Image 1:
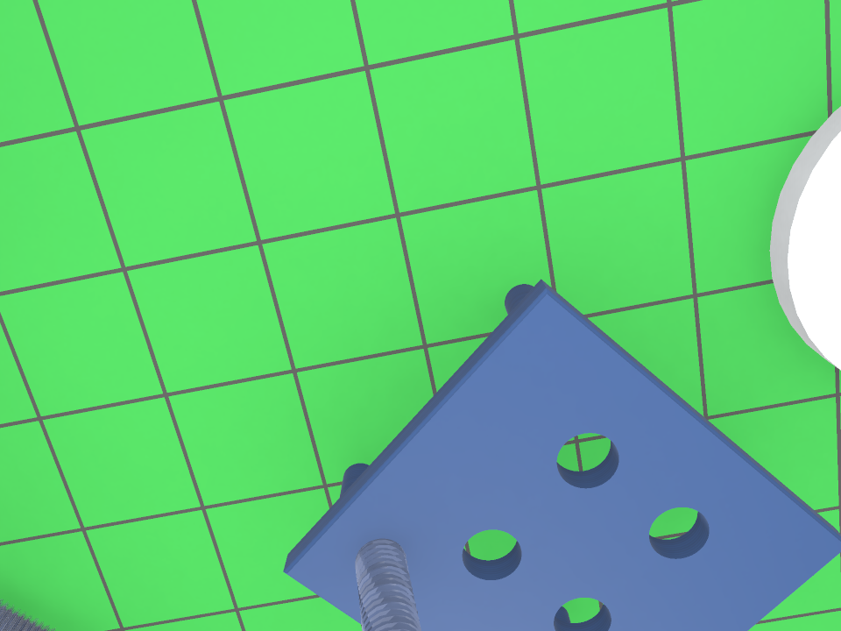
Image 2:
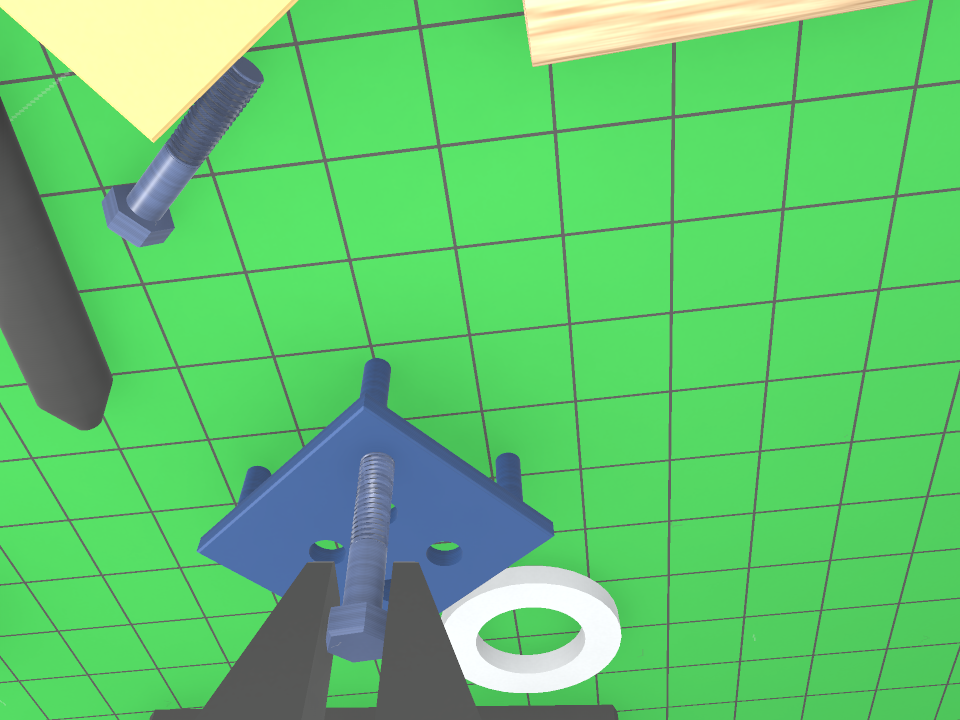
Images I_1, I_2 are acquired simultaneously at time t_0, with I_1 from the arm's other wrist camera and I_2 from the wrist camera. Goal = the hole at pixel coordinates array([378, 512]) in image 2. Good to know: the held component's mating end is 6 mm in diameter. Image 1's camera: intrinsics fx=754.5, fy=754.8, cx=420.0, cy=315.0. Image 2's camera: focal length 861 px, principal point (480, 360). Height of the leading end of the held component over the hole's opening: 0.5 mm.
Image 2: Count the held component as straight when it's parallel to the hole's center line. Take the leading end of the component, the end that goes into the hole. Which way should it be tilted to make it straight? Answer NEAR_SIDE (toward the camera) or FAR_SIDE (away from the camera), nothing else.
FAR_SIDE
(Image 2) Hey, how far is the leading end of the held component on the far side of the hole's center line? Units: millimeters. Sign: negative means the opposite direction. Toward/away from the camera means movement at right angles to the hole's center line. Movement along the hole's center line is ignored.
-12.9
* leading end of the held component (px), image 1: (380, 559)
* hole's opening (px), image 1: (491, 555)
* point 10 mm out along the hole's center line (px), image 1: (501, 614)
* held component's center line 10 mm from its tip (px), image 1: (389, 618)
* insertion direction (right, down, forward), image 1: [0.00, -0.31, 0.95]
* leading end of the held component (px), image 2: (377, 462)
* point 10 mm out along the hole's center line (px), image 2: (373, 556)
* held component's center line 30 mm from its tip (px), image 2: (360, 626)
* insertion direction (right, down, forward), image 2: [-0.01, -0.60, 0.80]
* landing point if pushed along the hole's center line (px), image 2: (378, 459)
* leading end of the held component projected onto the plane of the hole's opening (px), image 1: (380, 556)
